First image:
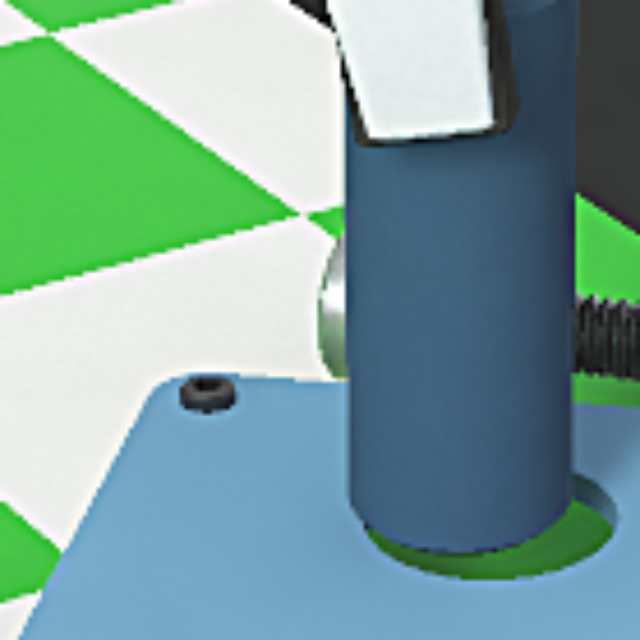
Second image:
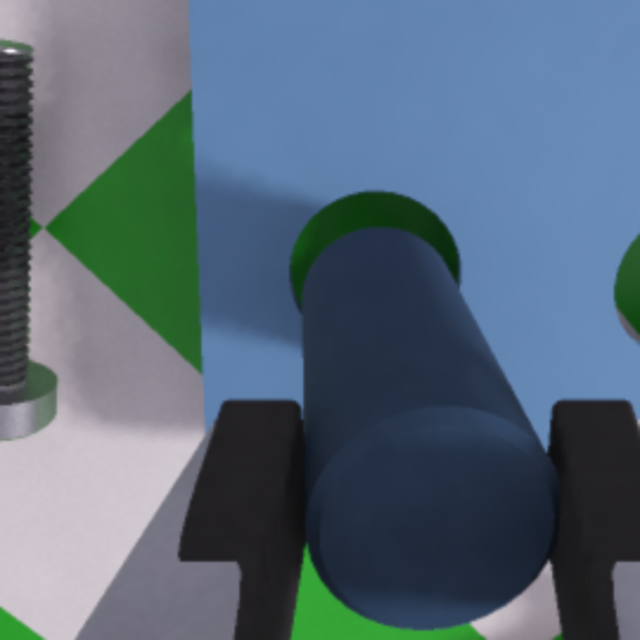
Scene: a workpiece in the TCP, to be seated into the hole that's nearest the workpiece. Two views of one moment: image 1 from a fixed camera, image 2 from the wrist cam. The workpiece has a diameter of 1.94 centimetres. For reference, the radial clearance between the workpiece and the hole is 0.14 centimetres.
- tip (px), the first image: (460, 501)
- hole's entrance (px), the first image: (491, 517)
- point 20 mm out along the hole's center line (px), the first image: (489, 313)
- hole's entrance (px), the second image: (376, 275)
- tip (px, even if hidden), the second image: (378, 298)
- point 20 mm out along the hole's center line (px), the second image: (381, 334)
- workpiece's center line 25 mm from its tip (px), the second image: (398, 378)
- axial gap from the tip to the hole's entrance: 0.0015 m
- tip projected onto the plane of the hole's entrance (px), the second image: (377, 294)
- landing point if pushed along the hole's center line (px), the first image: (460, 516)
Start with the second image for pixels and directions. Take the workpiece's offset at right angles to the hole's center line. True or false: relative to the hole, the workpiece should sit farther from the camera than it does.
False
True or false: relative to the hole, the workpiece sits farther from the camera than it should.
True
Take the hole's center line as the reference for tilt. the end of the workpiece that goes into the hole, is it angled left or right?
left
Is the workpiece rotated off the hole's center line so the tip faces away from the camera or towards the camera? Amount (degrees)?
1 deg away
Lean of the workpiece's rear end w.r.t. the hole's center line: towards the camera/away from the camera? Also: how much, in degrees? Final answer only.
1 deg towards
